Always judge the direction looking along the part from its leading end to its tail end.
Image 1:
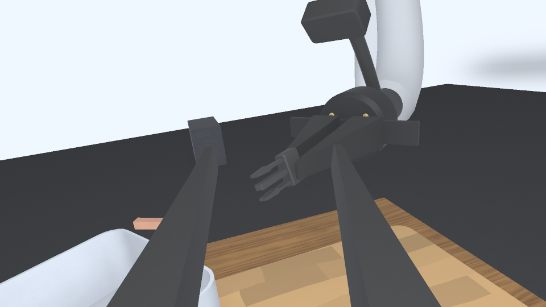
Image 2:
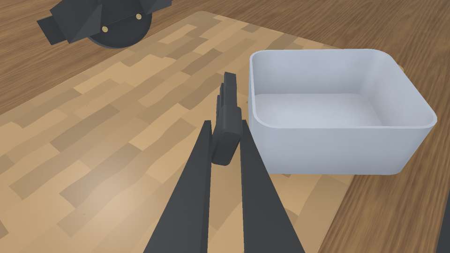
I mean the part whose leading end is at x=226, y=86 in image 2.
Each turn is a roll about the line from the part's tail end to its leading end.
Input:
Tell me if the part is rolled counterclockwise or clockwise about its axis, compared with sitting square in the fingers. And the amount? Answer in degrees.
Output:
17° counterclockwise

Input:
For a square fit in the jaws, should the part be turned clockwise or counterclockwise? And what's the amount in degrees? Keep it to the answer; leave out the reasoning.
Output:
17° clockwise
